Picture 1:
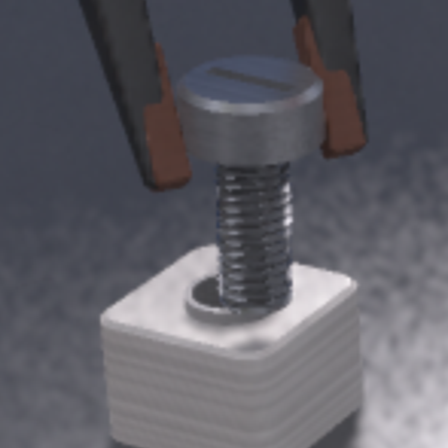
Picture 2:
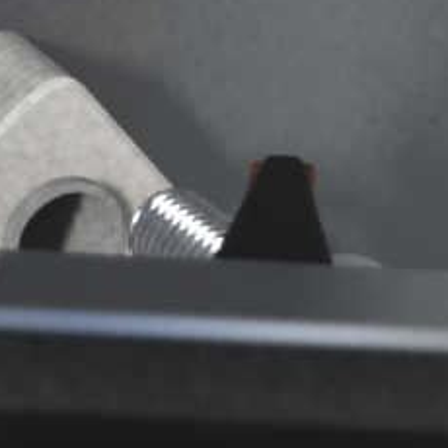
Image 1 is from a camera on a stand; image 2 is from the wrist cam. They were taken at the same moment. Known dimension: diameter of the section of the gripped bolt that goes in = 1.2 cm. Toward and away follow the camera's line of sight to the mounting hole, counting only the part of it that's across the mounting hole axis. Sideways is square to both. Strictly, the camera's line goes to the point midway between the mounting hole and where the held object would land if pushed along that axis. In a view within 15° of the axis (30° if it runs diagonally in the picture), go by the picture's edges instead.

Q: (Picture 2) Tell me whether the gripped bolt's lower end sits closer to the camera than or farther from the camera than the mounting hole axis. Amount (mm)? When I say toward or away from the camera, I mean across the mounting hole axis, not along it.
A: 7.5 mm farther
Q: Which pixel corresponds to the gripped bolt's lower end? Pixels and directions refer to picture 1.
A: [256, 300]
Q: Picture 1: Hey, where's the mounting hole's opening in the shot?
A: [232, 290]
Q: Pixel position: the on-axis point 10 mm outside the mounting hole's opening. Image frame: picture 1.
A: [227, 235]
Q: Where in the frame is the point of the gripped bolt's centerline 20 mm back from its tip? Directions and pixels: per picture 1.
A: [253, 187]
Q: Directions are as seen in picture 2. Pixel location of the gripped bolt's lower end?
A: [166, 228]
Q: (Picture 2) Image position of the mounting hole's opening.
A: [67, 240]
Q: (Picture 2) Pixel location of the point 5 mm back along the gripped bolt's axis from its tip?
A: [183, 242]
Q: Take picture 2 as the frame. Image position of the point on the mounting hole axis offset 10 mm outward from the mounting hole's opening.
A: [98, 275]
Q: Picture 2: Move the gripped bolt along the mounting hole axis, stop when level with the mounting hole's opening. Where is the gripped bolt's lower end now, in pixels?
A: [154, 217]
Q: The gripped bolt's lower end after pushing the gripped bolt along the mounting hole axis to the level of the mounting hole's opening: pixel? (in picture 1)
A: [257, 320]
